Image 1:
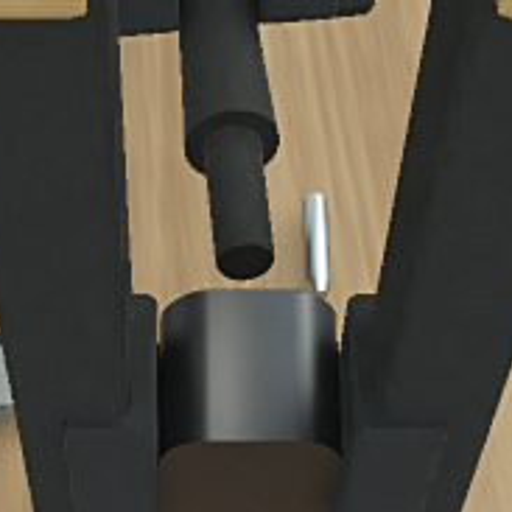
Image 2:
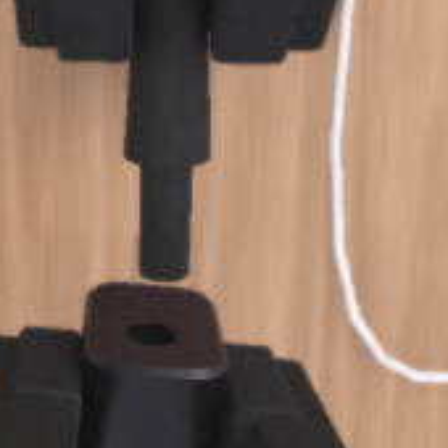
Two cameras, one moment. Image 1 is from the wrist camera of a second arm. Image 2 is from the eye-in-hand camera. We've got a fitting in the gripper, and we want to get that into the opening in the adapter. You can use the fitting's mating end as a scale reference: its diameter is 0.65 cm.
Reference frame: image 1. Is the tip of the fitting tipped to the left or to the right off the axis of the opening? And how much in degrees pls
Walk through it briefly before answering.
Tip at (245, 262)
30 mm back along its center line: (219, 44)
If it were straight, that would be at (242, 43)
The difference has a component of 22.6 px to the left
At about 8.67 px/mm, that's 22.6 / 8.67 = 2.6 mm
Its rear end leans asin(2.6 / 30) = 5° that way, so its tip points to the right
Final answer: 5 degrees right

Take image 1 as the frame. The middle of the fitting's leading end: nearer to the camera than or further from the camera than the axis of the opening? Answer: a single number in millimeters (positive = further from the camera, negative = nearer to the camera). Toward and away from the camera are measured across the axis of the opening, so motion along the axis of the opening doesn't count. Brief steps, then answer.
Image 1: tip at (245, 262), opening at (239, 341)
Image 2: tip at (164, 272), opening at (150, 333)
Let g be the gap along the axis, d the offset away from image 1's camera, and s the offset to the right in image 1
s ≈ 0.7 mm
In image 1 it looks 8.2 mm out along the axis: 0.83 g - 0.55 d = 8.2
In image 2 it looks 7.8 mm out along the axis: 0.9 g + 0.43 d + 0.02 s = 7.8
Solving: g = 9.2 mm, d = -1.1 mm
Final answer: -1.1
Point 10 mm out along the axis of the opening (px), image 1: (238, 262)
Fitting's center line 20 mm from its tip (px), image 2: (168, 120)
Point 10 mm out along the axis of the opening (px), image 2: (159, 262)
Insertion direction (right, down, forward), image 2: [-0.09, 0.94, 0.32]
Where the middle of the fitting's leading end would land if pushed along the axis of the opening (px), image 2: (156, 337)
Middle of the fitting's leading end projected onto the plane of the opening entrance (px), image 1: (246, 335)

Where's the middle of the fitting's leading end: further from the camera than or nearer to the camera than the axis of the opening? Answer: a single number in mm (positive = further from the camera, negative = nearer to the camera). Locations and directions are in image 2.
-1.1

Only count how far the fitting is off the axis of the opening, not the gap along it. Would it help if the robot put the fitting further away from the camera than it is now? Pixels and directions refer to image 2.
Yes
